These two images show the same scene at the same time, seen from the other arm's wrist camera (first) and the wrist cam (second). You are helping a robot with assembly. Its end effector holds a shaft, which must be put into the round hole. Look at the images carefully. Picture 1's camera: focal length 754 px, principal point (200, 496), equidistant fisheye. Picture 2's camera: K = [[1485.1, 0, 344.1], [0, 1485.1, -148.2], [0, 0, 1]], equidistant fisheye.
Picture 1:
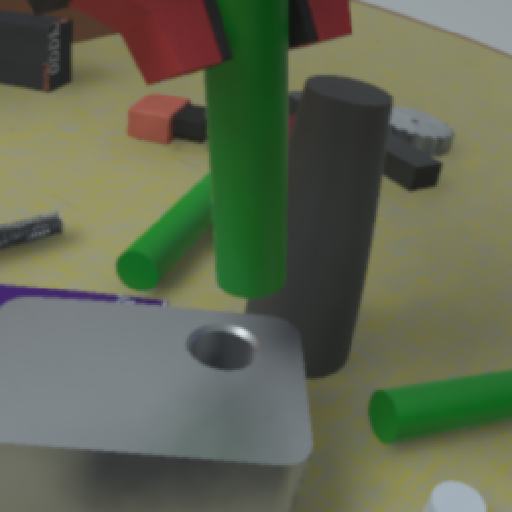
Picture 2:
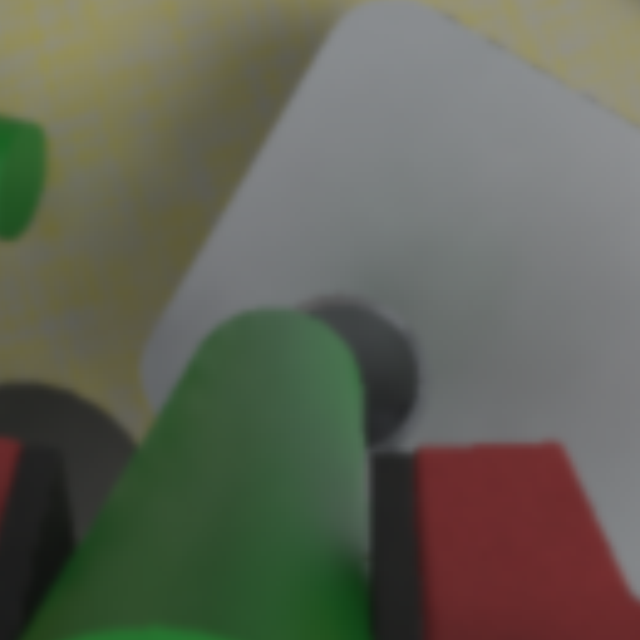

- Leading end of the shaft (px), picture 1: (250, 277)
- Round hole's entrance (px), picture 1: (223, 346)
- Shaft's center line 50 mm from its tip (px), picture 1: (246, 79)
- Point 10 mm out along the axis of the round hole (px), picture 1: (228, 314)
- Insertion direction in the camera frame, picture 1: [-0.09, 0.64, 0.76]
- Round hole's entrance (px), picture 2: (341, 380)
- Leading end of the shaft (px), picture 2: (273, 392)
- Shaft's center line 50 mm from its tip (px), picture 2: (230, 558)
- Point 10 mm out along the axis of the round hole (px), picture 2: (324, 399)
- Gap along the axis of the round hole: 22 mm
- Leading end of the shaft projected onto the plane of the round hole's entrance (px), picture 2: (318, 352)
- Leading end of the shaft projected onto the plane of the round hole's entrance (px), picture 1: (238, 351)

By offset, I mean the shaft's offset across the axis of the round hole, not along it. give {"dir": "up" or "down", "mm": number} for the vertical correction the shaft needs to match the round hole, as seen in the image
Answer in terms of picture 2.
{"dir": "down", "mm": 3}

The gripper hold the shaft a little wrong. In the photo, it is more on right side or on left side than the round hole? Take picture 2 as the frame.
Left side

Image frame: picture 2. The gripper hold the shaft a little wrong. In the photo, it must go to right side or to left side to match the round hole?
Right side

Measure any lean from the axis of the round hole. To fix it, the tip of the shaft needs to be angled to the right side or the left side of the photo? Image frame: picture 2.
It needs to be angled to the right side.

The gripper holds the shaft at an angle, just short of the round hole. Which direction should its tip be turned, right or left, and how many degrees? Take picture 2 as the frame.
Right, 10 degrees
